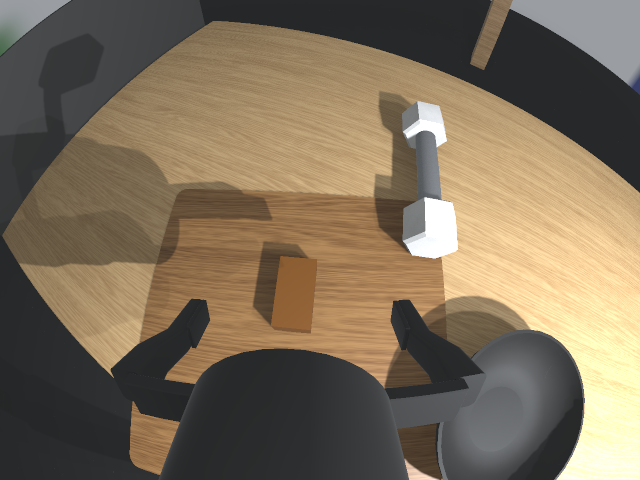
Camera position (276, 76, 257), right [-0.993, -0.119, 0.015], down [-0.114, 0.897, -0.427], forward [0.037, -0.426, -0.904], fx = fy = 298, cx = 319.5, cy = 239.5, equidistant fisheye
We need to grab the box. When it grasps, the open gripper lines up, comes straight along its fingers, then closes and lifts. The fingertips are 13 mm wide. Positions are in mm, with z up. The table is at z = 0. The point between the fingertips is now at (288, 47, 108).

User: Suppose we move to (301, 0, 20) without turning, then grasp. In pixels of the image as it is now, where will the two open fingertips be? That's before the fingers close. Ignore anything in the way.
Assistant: (240, 276) and (353, 276)

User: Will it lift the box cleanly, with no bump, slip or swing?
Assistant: Yes

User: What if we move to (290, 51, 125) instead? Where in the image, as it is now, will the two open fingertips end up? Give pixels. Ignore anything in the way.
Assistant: (190, 310) and (394, 312)

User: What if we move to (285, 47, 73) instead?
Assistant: (230, 322) and (382, 322)

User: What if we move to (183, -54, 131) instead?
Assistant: (417, 153) and (537, 166)

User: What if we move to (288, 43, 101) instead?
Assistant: (214, 305) and (388, 305)

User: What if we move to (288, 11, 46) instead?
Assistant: (246, 280) and (373, 280)

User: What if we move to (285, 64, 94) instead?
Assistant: (215, 345) and (389, 346)

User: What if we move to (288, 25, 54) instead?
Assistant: (240, 295) and (374, 295)

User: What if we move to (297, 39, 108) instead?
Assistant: (197, 293) and (376, 295)
